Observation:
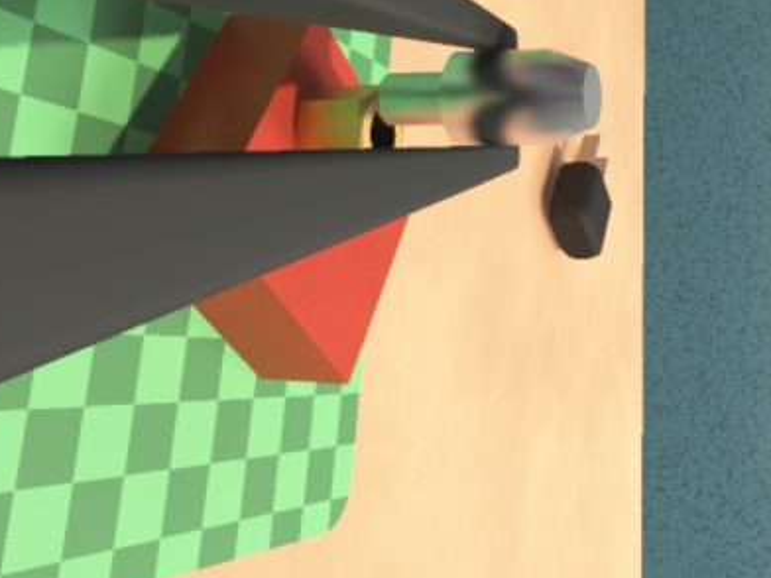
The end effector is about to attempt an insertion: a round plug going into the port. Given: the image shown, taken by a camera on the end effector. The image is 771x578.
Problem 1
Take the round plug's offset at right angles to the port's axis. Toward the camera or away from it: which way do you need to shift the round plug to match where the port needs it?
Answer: Away
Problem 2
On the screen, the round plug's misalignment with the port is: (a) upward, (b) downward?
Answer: (a) upward
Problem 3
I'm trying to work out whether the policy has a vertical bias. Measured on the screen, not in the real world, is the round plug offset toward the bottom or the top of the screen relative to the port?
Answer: Top
